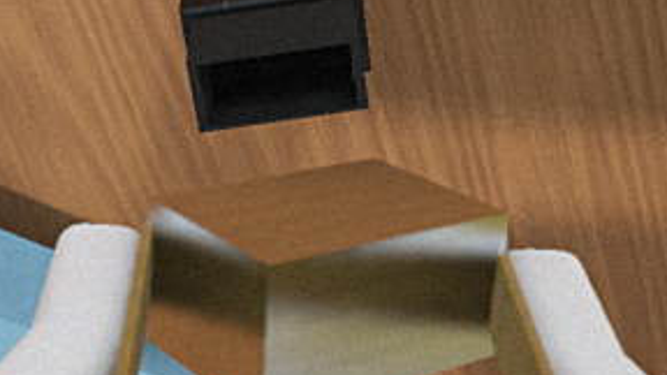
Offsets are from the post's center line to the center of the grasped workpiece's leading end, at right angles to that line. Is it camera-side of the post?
No.
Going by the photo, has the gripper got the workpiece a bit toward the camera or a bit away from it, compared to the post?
A bit away from the camera, 2.7 mm.
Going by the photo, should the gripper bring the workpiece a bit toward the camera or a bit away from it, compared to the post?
A bit toward the camera, 2.7 mm.
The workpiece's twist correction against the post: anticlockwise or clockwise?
The twist correction is anticlockwise.
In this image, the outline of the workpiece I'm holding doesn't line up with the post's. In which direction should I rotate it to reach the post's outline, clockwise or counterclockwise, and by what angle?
Counterclockwise, 13°.
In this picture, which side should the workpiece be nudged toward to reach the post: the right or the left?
It should be nudged toward the right.
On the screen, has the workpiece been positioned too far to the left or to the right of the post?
It has been positioned too far to the left.
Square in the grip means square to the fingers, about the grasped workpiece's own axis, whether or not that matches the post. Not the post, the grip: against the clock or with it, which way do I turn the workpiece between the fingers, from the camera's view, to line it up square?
with
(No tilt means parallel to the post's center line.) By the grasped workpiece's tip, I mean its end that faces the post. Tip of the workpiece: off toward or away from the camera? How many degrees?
Away, 4°
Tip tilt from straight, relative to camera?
4° away from the camera.
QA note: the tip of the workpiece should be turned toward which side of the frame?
Right
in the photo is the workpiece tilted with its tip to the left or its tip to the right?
left
